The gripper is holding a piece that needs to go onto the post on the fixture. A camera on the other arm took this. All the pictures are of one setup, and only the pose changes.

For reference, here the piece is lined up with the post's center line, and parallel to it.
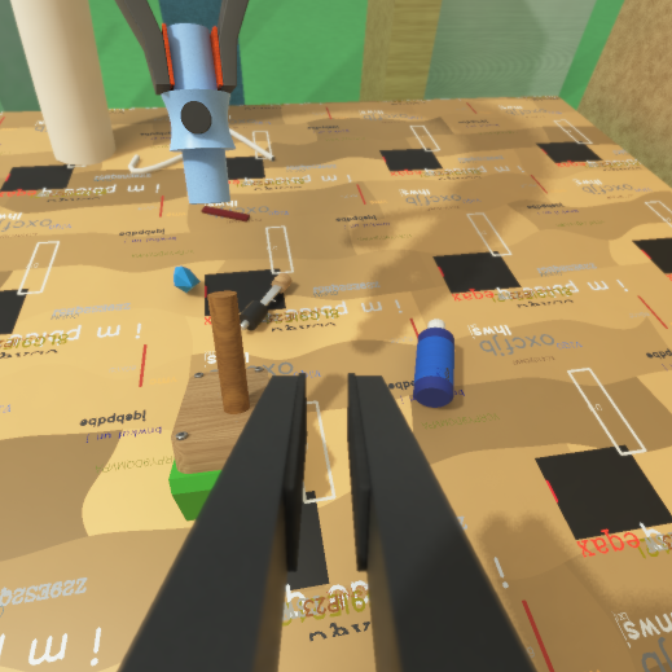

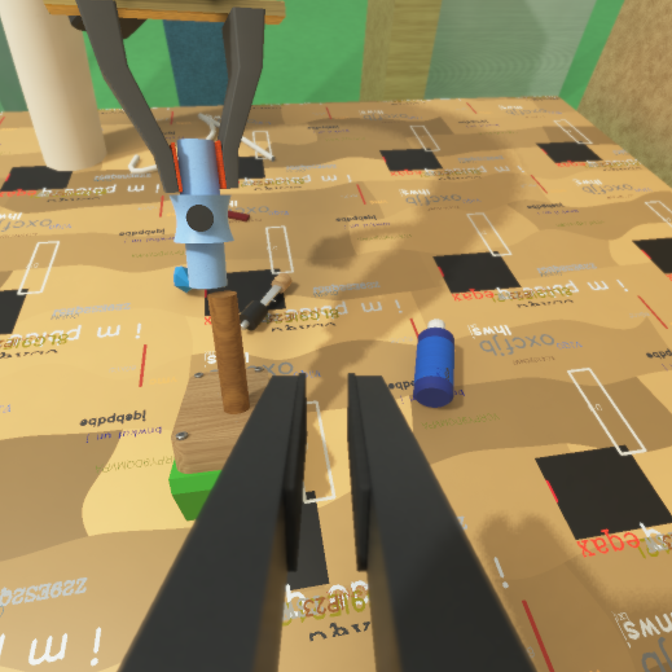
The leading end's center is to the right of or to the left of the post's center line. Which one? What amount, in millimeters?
left, 5.7 mm
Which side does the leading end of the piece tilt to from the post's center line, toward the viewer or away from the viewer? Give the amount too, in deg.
toward, 2°
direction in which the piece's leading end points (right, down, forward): [0.00, 0.95, 0.32]

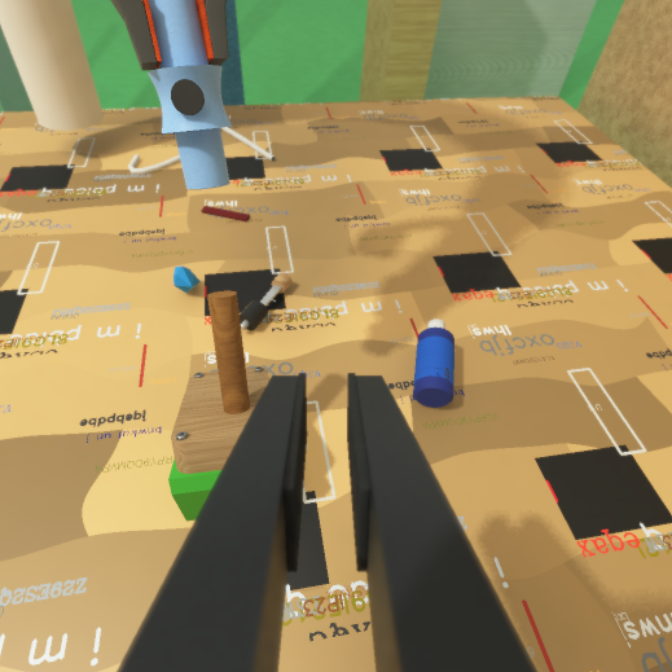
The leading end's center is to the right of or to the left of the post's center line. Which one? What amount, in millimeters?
right, 0.2 mm
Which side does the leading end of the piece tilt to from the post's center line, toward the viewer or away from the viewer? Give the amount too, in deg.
away, 6°
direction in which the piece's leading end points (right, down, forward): [0.09, 0.88, 0.46]

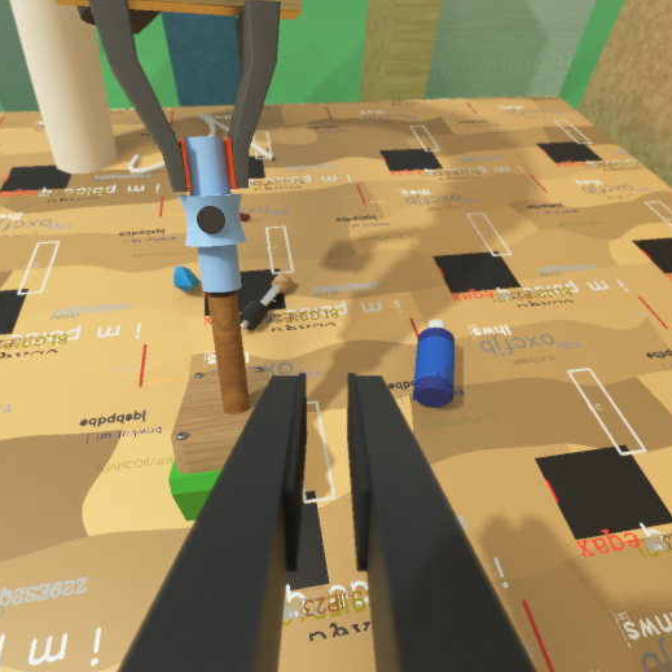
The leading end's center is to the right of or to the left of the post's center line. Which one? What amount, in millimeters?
right, 0.4 mm
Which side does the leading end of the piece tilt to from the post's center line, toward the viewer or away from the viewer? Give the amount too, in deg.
0°
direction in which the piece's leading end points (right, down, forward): [0.04, 0.93, 0.36]

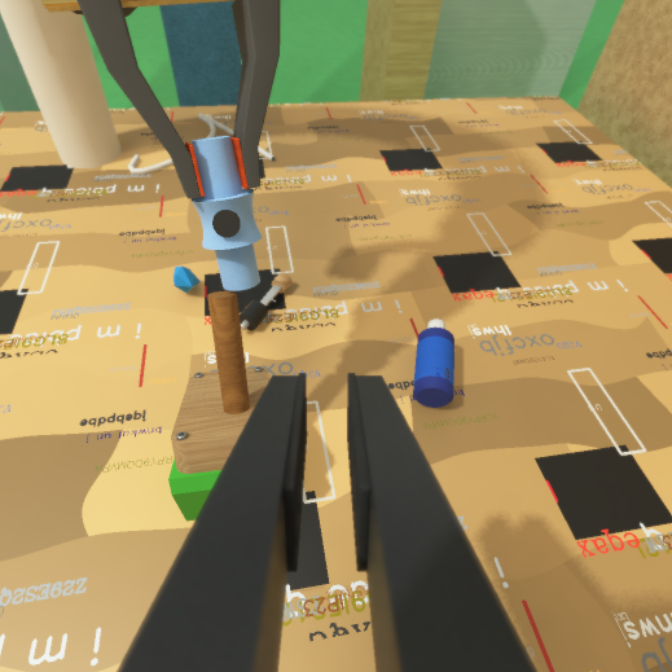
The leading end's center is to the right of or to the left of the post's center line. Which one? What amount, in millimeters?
right, 9.7 mm
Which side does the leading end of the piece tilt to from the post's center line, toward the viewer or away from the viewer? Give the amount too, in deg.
away, 7°
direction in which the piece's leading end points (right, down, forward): [0.11, 0.87, 0.49]

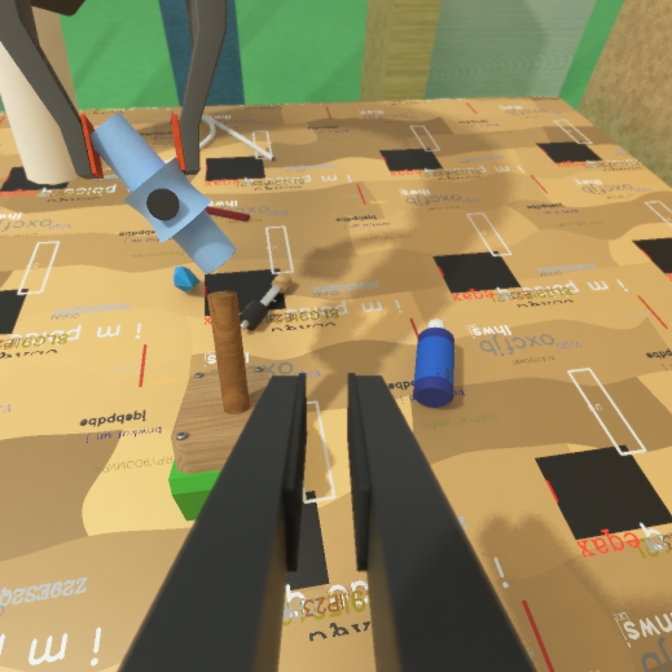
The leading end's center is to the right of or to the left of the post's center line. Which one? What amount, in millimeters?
right, 1.3 mm
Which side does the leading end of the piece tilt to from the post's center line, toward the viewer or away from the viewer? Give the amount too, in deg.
away, 4°
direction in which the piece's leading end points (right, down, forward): [0.57, 0.68, 0.46]
